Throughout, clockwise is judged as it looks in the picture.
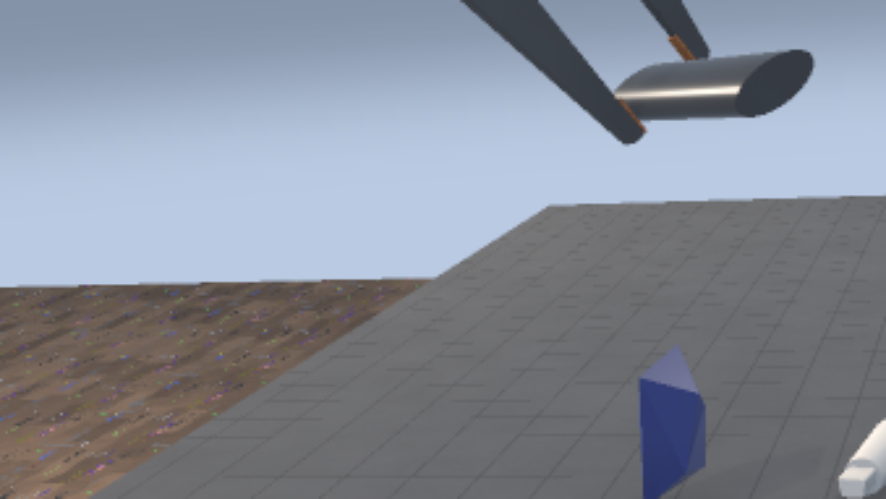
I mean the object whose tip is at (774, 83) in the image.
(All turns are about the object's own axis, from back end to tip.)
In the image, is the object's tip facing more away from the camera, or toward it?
Toward
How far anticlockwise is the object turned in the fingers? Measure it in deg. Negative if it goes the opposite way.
-11
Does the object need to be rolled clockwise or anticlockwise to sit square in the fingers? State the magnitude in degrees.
Anticlockwise, 11°
